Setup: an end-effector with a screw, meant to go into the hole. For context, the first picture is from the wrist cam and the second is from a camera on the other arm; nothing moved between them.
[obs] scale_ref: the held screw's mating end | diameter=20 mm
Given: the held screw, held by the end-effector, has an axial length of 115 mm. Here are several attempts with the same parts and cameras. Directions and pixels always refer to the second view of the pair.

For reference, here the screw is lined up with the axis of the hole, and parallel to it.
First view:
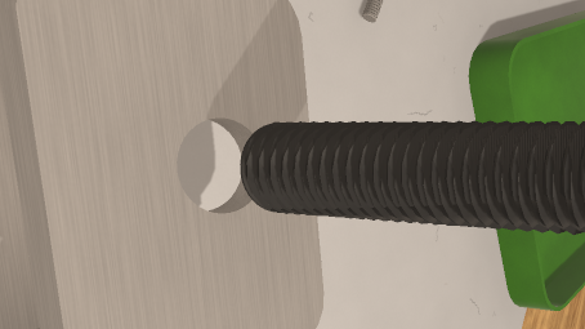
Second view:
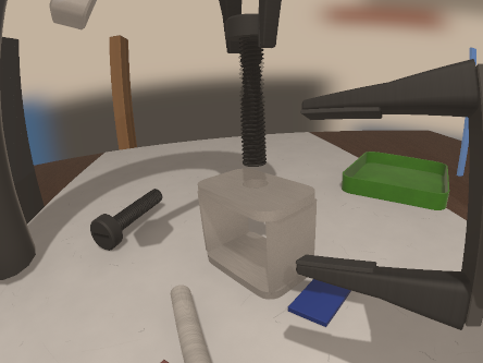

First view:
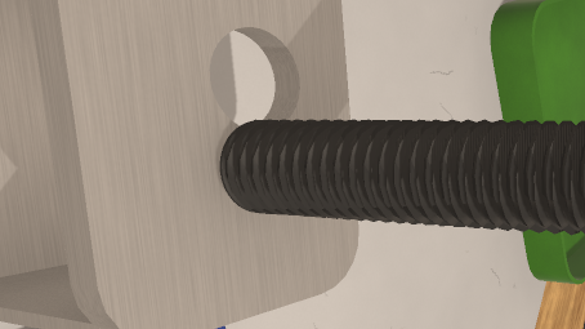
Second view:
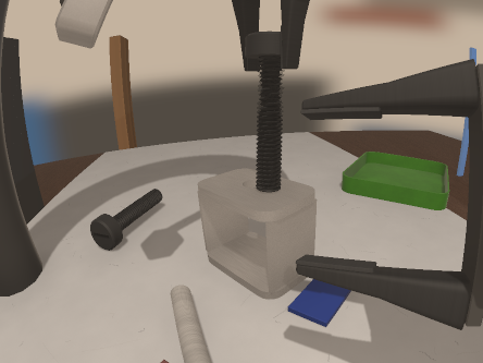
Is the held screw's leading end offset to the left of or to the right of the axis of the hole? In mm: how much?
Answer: 10.2 mm right
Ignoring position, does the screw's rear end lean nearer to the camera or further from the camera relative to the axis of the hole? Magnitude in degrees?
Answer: 2° further
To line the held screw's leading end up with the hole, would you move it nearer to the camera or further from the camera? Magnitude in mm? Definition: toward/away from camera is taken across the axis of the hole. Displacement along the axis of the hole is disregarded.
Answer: 14.9 mm further
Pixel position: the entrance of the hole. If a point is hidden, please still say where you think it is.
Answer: (255, 183)

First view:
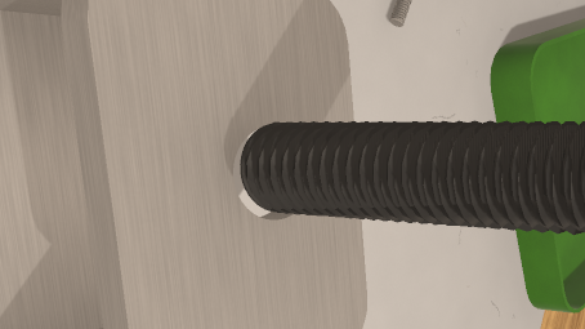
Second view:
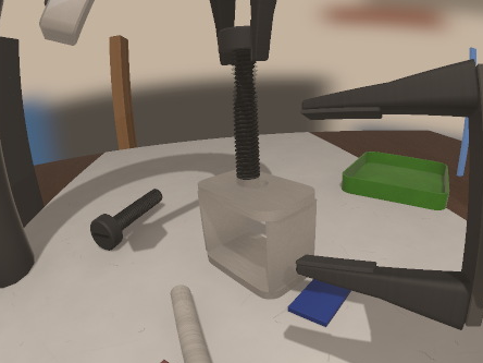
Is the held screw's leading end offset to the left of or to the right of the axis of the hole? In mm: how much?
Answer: 5.5 mm left
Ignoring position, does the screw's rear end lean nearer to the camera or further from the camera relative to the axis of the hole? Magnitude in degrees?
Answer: 0°
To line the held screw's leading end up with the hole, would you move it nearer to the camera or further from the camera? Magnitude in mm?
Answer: 2.2 mm further
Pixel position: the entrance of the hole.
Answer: (255, 183)

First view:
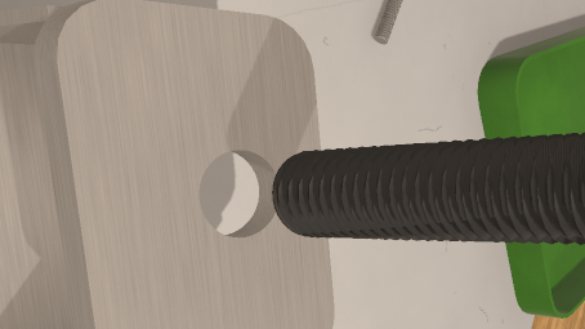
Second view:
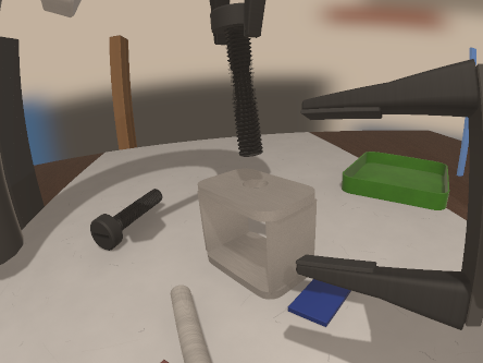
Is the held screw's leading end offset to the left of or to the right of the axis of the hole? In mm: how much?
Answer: 2.4 mm left
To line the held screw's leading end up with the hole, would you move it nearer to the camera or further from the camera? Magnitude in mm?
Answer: 0.5 mm further
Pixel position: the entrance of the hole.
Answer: (255, 183)

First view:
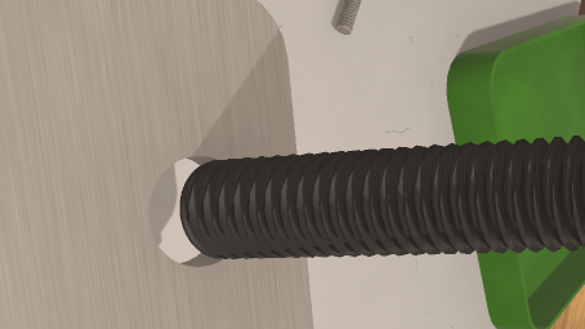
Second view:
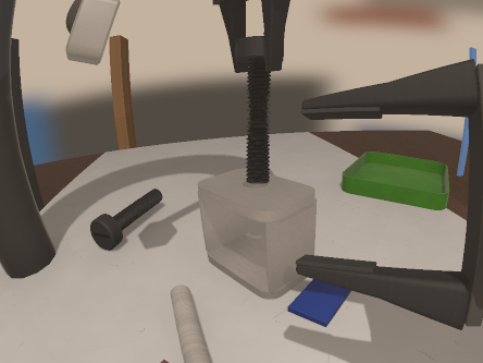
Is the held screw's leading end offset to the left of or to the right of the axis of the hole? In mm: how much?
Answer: 2.1 mm right
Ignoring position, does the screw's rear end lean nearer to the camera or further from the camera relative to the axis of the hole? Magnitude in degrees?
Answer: 6° further
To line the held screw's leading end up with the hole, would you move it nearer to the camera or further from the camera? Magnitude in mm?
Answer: 1.7 mm nearer
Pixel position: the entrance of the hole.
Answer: (255, 183)
